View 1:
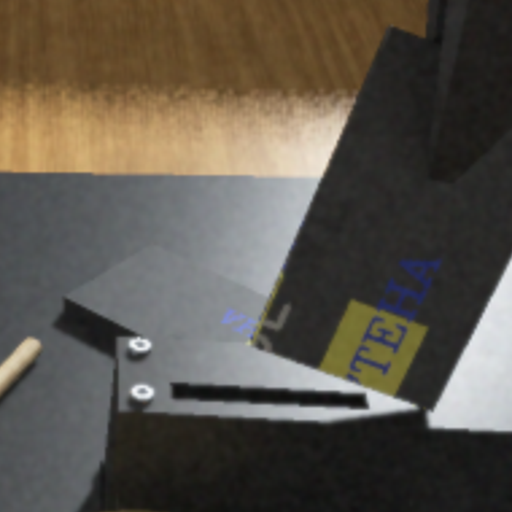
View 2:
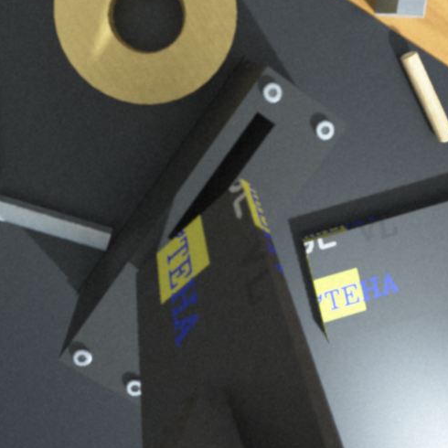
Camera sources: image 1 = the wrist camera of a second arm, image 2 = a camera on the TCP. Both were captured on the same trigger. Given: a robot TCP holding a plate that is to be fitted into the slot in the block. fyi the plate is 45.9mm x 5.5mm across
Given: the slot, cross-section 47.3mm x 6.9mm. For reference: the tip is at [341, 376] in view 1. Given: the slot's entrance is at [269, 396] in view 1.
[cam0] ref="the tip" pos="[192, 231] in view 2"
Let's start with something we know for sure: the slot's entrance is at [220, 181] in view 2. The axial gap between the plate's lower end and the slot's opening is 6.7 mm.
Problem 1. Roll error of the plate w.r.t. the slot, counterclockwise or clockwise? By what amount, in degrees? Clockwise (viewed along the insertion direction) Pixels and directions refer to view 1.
Clockwise, 5.2°
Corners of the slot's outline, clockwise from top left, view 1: [170, 382], [365, 392], [370, 410], [171, 399]
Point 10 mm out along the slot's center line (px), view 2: [224, 191]
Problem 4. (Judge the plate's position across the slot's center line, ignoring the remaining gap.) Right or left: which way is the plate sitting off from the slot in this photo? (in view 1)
right
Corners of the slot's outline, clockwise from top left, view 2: [257, 111], [275, 124], [185, 249], [166, 237]
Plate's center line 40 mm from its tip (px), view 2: [213, 357]
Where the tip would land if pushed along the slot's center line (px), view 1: [335, 399]
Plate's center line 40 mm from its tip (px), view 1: [417, 216]
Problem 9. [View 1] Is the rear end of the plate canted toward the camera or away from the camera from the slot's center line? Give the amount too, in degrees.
Away, 20.6°
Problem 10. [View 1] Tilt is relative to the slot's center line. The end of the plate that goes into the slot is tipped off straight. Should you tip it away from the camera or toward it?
away
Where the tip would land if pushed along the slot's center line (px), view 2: [191, 223]
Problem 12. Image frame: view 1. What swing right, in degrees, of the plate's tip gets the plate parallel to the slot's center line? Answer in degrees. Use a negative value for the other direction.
11.8
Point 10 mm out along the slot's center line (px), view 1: [276, 361]
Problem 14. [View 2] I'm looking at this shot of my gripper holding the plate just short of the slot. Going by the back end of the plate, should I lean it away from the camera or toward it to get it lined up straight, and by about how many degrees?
Toward the camera, 23.6°
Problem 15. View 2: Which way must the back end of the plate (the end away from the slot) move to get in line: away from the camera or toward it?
Toward it
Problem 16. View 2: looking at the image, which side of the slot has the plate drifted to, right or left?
left
